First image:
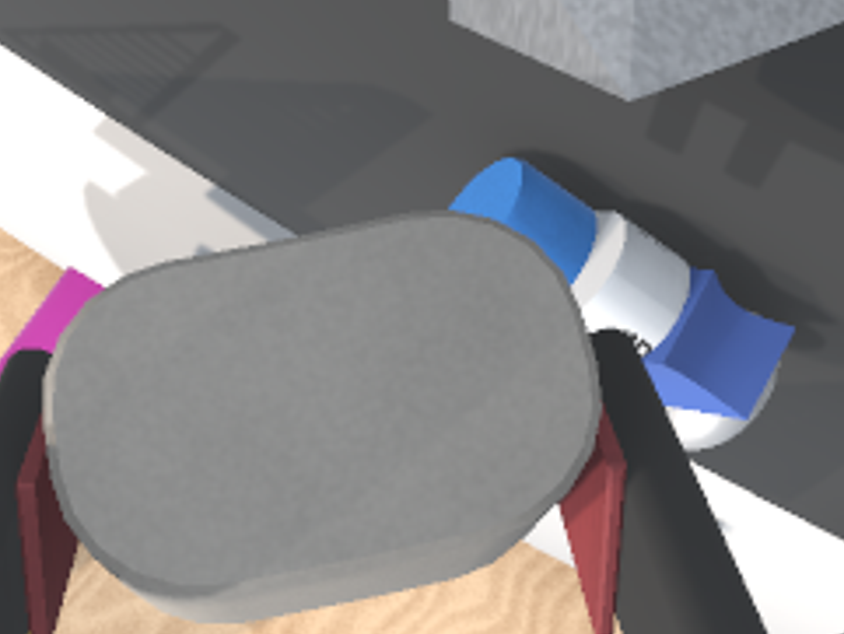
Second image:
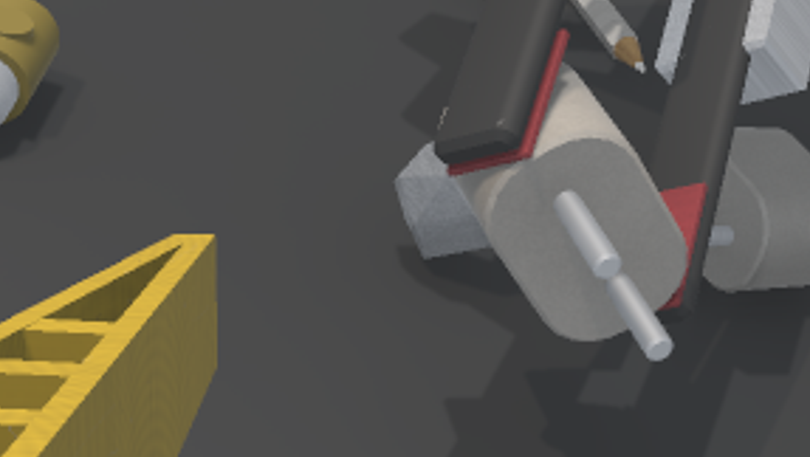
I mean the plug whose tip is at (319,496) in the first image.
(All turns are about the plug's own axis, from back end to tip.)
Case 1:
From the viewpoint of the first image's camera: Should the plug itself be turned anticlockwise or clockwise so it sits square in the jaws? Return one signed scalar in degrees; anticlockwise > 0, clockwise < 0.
-11
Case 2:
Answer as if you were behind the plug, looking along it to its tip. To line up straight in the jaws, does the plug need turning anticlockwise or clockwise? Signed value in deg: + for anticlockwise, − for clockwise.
-11
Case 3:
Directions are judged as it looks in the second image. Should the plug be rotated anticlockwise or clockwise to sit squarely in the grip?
Anticlockwise
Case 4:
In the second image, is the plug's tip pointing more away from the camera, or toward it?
Toward
